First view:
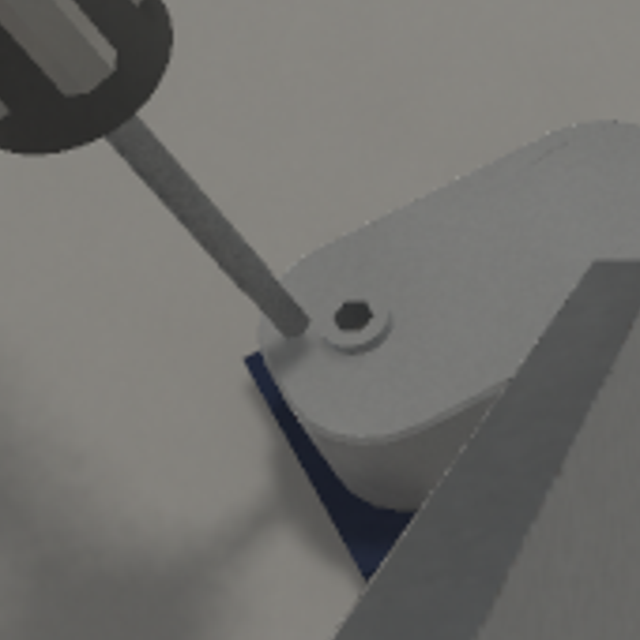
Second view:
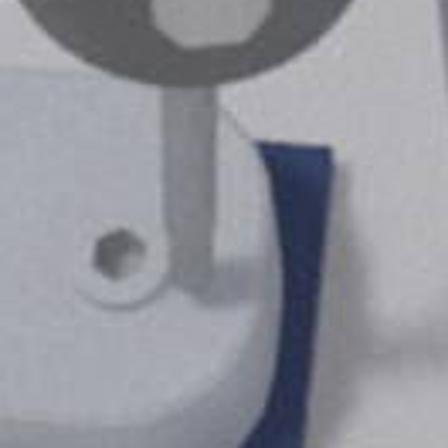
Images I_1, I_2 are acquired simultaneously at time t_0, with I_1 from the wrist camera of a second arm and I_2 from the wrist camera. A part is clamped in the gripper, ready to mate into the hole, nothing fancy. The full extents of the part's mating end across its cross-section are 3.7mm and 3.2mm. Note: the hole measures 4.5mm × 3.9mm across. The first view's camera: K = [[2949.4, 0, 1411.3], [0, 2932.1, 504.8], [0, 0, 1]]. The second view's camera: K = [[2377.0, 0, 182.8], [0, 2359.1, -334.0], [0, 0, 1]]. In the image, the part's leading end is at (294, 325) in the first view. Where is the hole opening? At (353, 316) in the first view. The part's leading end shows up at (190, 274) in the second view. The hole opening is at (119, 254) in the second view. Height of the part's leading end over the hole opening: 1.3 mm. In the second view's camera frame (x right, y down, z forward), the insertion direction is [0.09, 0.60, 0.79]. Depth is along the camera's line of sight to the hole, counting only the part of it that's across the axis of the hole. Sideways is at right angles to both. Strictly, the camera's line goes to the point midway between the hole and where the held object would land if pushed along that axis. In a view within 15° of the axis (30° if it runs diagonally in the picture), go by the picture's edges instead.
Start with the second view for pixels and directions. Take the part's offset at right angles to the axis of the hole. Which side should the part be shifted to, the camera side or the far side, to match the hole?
The far side, 3.5 mm.

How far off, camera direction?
3.5 mm too close to the camera.

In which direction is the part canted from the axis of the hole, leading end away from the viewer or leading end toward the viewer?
Away

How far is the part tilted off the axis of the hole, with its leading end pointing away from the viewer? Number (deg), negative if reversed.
+2

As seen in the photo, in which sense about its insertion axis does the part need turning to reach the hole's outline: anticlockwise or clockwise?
clockwise

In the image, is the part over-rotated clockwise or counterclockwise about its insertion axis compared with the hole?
counterclockwise

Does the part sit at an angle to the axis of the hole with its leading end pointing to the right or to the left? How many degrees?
5 deg left

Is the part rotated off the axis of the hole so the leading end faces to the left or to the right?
Left

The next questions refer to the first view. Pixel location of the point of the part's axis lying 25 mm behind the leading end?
(191, 207)

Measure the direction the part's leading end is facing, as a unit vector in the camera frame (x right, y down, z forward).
[0.07, 0.42, 0.90]

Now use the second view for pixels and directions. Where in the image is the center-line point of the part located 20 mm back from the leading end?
(189, 159)

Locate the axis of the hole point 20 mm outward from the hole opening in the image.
(85, 136)

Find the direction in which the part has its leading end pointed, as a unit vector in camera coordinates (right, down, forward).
[0.01, 0.59, 0.81]

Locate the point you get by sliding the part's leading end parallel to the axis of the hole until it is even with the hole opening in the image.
(192, 281)

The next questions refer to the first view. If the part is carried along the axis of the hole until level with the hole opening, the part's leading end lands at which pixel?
(298, 331)
